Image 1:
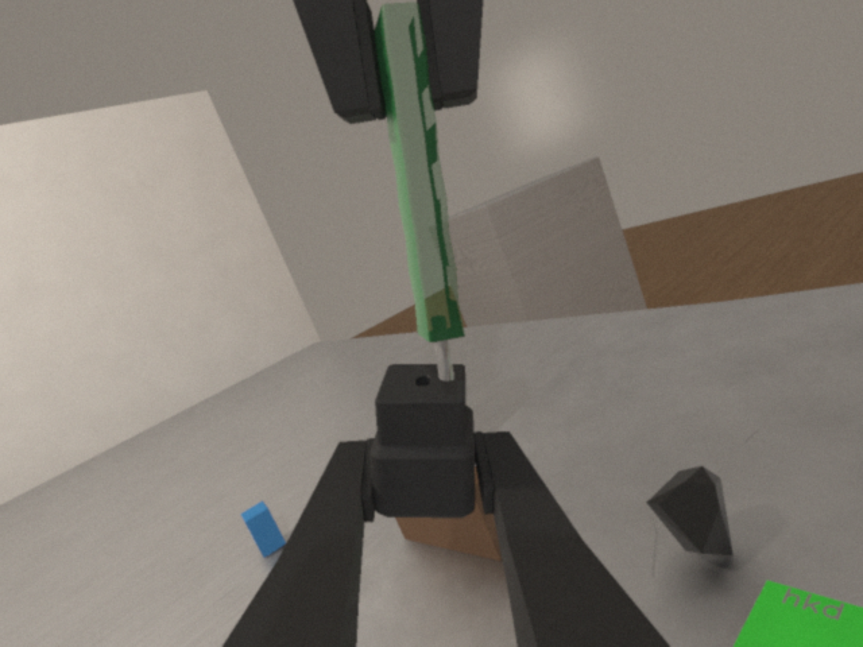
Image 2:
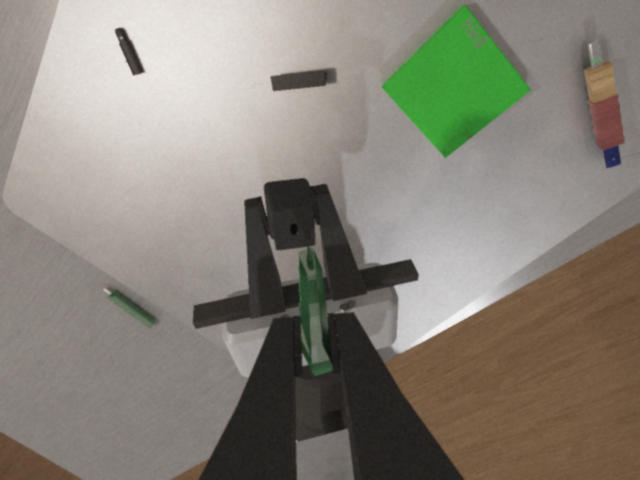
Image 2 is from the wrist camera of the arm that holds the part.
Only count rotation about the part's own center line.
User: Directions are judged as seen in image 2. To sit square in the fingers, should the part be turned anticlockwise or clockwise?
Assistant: clockwise

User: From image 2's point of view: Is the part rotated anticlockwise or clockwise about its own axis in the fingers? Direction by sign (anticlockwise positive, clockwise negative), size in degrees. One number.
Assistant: 17
